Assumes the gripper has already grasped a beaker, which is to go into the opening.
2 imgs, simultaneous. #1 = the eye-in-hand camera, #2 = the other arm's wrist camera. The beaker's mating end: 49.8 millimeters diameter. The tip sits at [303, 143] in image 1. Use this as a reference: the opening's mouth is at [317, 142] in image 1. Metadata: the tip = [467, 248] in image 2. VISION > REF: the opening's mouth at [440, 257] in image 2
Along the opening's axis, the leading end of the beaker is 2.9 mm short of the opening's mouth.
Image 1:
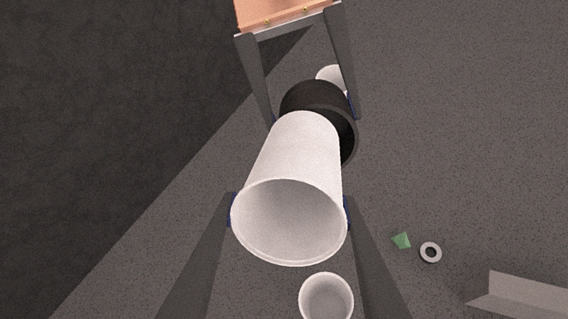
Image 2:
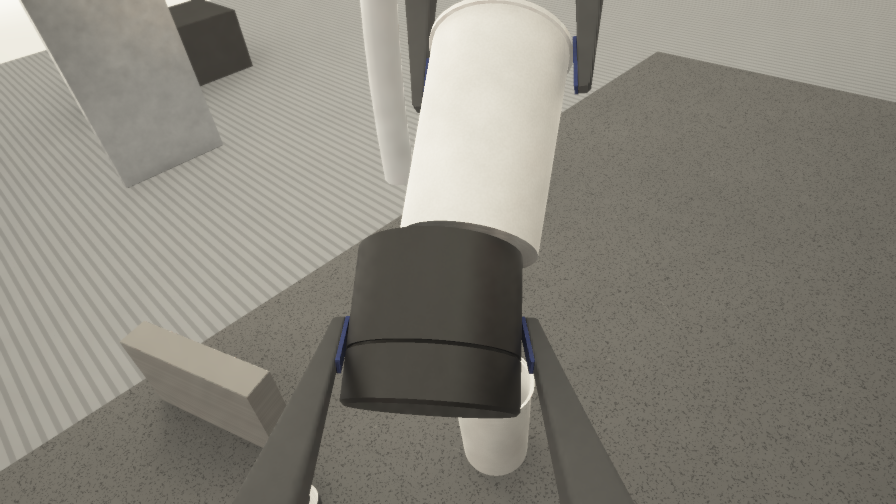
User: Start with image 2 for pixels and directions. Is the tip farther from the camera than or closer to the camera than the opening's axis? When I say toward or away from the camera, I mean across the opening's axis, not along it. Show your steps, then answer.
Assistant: Image 2: tip at [467, 248], opening at [440, 257]
Image 1: tip at [303, 143], opening at [317, 142]
Let g be the gap along the axis, d the offset away from image 2's camera, and s the offset to the right in image 2
s ≈ 9.5 mm
In image 2 it looks 4.0 mm out along the axis: 0.94 g - 0.33 d + 0.01 s = 4.0
In image 1 it looks -0.6 mm out along the axis: 0.48 g + 0.87 d + 0.12 s = -0.6
Solving: g = 2.9 mm, d = -3.6 mm
Answer: closer
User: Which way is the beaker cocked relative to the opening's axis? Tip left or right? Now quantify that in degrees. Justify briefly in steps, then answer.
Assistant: Tip at [467, 248]
50 mm back along its center line: [488, 127]
If it were straight, that would be at [474, 127]
The difference has a component of 13.8 px right
At about 2.59 px/mm, that's 13.8 / 2.59 = 5.3 mm
Its rear end leans asin(5.3 / 50) = 6° that way, so its tip points left
Answer: left, 6 deg
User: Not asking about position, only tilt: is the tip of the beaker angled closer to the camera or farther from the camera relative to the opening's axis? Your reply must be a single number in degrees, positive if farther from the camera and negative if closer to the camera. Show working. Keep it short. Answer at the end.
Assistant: Tip at [467, 248]
50 mm back along its center line: [488, 127]
If it were straight, that would be at [474, 127]
The difference has a component of 2.1 px closer to the camera
At about 1.45 px/mm, that's 2.1 / 1.45 = 1.4 mm
Its rear end leans asin(1.4 / 50) = 2° that way, so its tip points farther from the camera
Answer: +2
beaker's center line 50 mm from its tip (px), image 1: [295, 184]
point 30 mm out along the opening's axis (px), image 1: [320, 164]
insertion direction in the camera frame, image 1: [0.03, -0.52, 0.85]
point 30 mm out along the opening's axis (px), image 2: [445, 183]
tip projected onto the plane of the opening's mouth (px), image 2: [467, 256]
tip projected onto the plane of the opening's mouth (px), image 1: [303, 141]
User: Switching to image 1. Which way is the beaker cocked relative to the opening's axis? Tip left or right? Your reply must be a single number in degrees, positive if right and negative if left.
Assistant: +6
